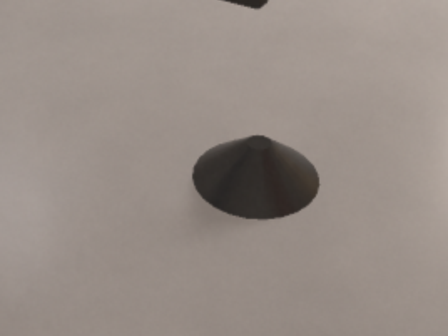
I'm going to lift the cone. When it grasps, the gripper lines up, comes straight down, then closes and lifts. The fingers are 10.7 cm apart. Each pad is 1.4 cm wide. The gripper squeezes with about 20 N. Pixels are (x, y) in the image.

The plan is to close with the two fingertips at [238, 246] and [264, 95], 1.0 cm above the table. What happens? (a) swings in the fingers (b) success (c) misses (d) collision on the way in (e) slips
e
